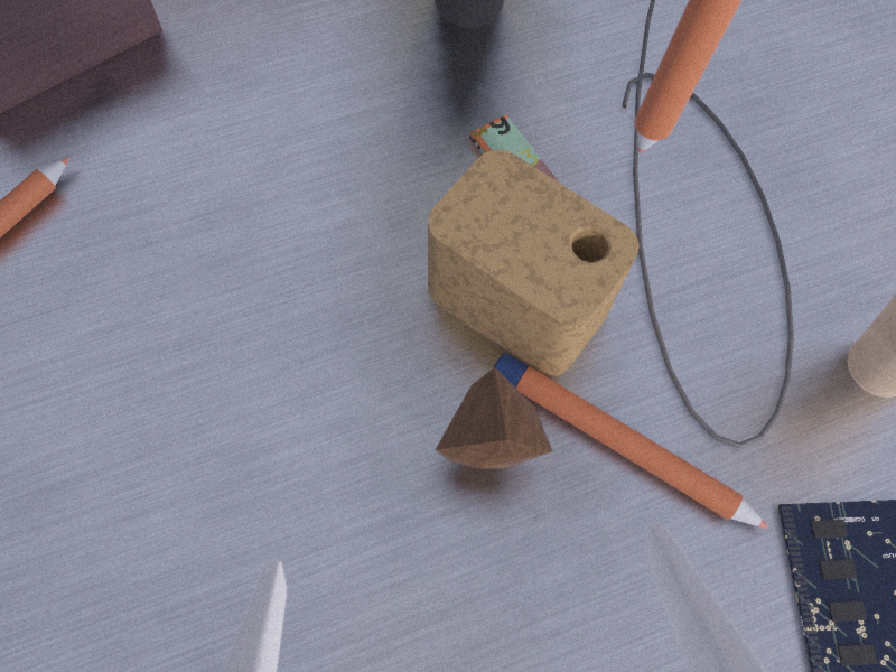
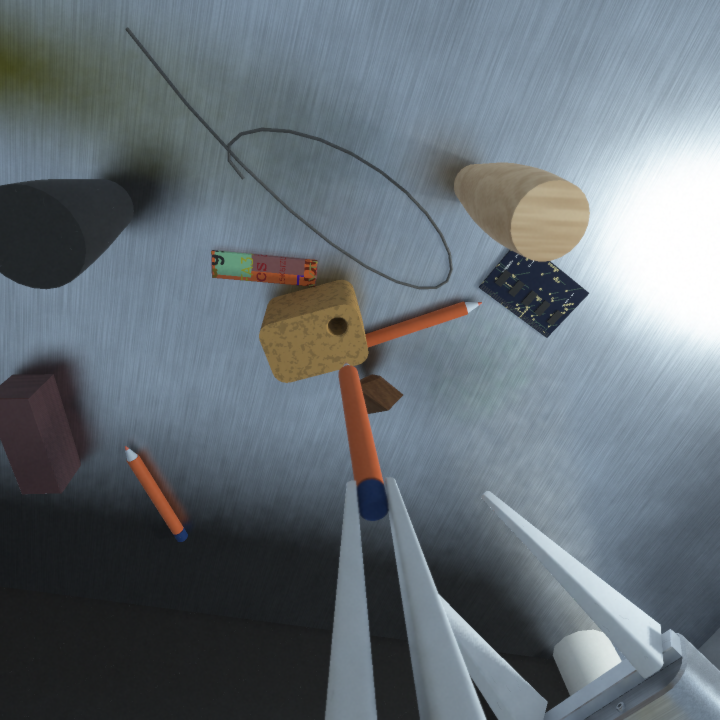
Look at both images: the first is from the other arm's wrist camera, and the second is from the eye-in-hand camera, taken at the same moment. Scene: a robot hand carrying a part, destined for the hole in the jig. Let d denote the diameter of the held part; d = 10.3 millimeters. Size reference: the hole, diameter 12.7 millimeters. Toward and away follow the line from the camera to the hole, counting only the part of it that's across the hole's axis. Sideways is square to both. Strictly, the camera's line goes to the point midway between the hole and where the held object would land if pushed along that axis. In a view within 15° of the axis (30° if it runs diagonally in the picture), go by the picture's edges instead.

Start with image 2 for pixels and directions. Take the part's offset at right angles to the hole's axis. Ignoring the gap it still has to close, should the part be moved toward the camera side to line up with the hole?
No
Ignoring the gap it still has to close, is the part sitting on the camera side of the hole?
Yes
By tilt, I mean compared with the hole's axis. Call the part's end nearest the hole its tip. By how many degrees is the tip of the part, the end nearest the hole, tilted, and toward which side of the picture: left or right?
3° to the left
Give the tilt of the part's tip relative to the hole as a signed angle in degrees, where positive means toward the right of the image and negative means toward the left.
-3°
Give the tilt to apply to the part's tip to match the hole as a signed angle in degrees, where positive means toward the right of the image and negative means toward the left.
+3°
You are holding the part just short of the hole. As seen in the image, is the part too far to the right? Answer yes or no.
Yes
